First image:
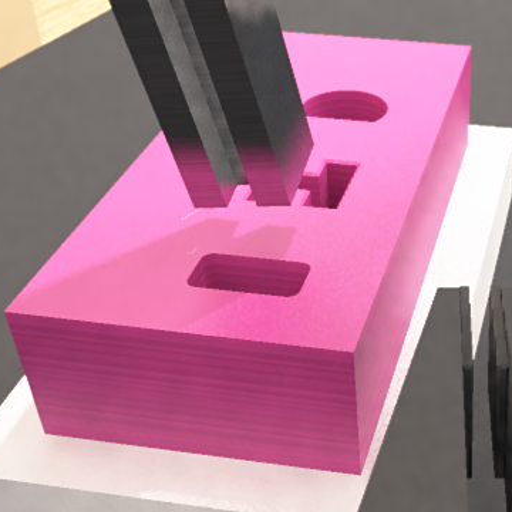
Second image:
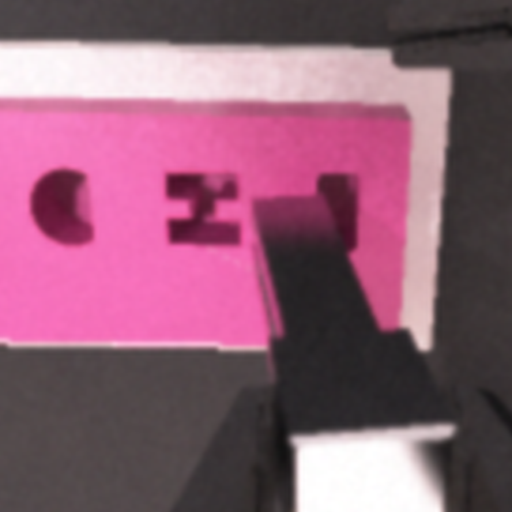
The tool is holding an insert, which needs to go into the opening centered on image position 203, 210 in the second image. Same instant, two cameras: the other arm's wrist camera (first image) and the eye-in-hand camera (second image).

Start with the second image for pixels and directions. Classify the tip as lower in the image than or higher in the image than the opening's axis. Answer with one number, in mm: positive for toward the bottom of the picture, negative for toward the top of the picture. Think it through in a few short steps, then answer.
Tip at [286, 231], opening at [203, 210]
Gap along the axis ≈ 10.2 mm
Pushed straight in, it lands at [288, 218]
Its miss has a component of 7.3 px toward the bottom of the picture
Scale that way ≈ 4.89 px/mm
Offset = 7.3 / 4.89 = 1.5 mm
Answer: 1.5
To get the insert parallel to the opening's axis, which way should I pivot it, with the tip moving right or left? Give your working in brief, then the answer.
Tip at [286, 231]
50 mm back along its center line: [326, 358]
If it were straight, that would be at [274, 319]
The difference has a component of 51.9 px right
At about 6.68 px/mm, that's 51.9 / 6.68 = 7.8 mm
Its back end leans asin(7.8 / 50) = 9° that way, so its tip points left
Answer: right
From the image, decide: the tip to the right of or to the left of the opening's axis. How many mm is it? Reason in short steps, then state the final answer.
Tip at [286, 231], opening at [203, 210]
Gap along the axis ≈ 10.2 mm
Pushed straight in, it lands at [288, 218]
Its miss has a component of 85.1 px right
Scale that way ≈ 4.9 px/mm
Offset = 85.1 / 4.9 = 17.4 mm
Answer: 17.4 mm right
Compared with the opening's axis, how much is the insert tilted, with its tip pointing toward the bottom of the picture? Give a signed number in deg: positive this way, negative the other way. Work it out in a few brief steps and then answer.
Tip at [286, 231]
50 mm back along its center line: [326, 358]
If it were straight, that would be at [274, 319]
The difference has a component of 41.1 px toward the bottom of the picture
At about 6.26 px/mm, that's 41.1 / 6.26 = 6.6 mm
Its back end leans asin(6.6 / 50) = 8° that way, so its tip points toward the top of the picture
Answer: -8
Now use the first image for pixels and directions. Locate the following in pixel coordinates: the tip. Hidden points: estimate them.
[255, 175]
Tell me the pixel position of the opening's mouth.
[303, 180]
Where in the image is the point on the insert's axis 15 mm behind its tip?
[223, 83]
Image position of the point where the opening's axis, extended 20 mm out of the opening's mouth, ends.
[292, 62]
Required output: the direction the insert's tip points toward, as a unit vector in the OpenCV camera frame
[0.14, 0.68, 0.71]
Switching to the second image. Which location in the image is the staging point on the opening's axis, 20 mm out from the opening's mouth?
[190, 237]
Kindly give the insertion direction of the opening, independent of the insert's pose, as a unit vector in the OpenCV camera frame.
[0.00, -0.46, 0.89]
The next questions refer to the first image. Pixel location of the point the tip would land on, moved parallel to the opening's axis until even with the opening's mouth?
[263, 236]
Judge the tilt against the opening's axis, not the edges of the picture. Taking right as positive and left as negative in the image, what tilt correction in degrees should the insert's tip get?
-10°
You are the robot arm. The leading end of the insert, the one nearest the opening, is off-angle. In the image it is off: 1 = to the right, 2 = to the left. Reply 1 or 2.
1
